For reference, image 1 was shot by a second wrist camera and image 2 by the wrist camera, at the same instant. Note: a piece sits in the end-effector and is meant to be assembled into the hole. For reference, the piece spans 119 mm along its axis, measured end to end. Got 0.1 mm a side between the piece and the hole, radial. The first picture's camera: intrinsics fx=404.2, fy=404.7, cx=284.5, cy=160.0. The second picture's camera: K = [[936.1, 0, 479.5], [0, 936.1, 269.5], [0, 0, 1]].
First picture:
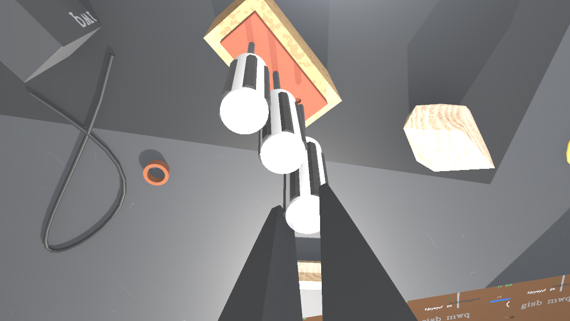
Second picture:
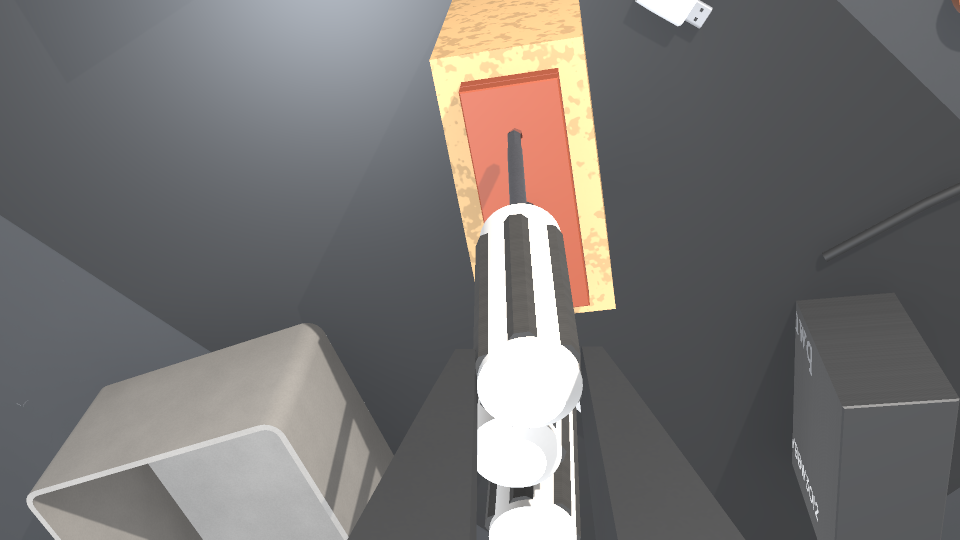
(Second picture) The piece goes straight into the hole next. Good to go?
No. Swing the piece's rear end 3° left, pivoting on its tip. Roll it 8° counterclockwise, as seen from its rear end. Move the piece 2 mm away from the camera. Then guide it straight in.
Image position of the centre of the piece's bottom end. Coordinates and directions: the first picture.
(300,106)
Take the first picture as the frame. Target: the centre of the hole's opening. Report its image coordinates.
(298,100)
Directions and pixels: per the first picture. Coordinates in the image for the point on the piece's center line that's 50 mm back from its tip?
(303,141)
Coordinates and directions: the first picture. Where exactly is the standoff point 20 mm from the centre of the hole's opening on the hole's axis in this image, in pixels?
(300,111)
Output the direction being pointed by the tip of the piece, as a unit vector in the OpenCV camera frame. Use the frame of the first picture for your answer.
[0.01, -0.50, 0.87]
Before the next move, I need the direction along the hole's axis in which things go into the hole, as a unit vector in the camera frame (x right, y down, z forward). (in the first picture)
[-0.05, -0.48, 0.88]
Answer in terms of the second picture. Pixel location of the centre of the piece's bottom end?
(513,136)
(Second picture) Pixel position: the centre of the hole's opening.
(515,134)
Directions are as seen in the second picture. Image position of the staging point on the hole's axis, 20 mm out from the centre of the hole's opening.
(513,162)
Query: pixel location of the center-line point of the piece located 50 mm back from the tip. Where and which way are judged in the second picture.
(519,216)
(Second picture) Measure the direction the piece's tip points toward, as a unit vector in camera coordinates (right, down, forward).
[0.01, -0.50, 0.87]
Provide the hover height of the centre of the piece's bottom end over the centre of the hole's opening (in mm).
7 mm
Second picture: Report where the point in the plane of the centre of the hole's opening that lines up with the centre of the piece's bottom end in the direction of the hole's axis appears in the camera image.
(514,128)
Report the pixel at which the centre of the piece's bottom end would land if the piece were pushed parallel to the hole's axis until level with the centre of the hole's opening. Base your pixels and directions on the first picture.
(299,103)
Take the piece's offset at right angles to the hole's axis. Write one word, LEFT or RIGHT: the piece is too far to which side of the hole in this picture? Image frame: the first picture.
RIGHT
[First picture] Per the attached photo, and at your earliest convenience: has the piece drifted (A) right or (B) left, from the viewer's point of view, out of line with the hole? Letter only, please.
A
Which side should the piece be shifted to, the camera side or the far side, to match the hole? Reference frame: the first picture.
The camera side, 2 mm.
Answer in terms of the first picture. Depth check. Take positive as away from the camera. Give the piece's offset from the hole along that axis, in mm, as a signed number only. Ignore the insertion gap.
+2
